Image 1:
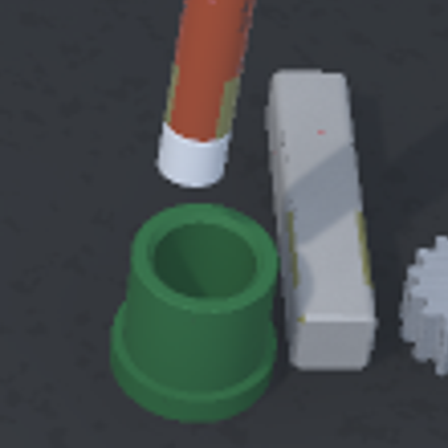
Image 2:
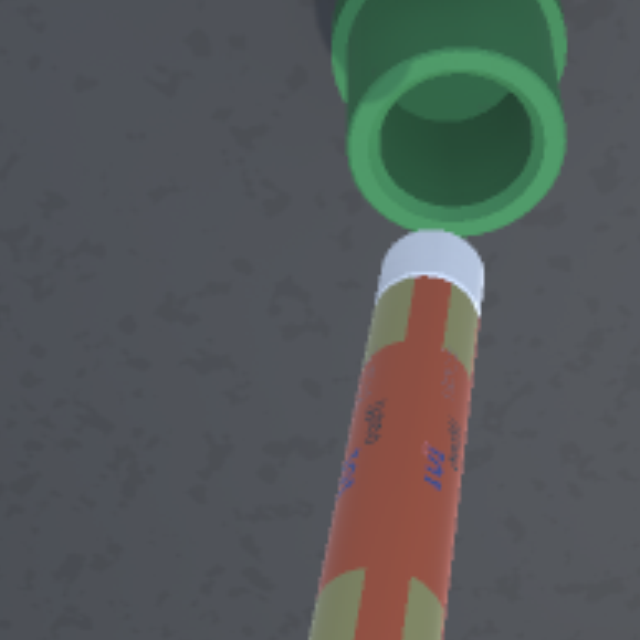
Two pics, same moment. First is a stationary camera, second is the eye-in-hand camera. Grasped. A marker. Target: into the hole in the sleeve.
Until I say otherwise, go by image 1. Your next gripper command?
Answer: Tilt the marker's rear end 2° to the left and 8° nearer to the camera, pivoting on its leading end. Shift the marker 5 mm to the right. Then slide it straight in.
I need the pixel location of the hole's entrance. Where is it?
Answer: (205, 255)
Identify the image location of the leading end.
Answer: (189, 169)
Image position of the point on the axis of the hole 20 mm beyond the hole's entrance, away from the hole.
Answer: (215, 181)
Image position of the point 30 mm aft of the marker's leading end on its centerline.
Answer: (212, 37)
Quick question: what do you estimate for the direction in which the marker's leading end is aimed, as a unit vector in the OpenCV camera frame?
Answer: [-0.14, 0.82, 0.55]
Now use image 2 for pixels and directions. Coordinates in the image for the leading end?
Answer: (433, 270)
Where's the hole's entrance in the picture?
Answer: (456, 148)
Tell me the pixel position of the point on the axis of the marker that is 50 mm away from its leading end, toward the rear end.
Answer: (392, 535)
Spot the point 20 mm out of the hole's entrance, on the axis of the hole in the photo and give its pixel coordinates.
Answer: (463, 241)
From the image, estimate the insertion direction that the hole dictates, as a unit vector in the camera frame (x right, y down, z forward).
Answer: [0.00, -0.70, 0.71]
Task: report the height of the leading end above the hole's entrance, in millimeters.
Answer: 20 mm
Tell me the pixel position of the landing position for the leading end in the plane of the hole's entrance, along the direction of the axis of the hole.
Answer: (428, 175)
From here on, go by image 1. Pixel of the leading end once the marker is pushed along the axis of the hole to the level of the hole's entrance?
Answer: (180, 245)
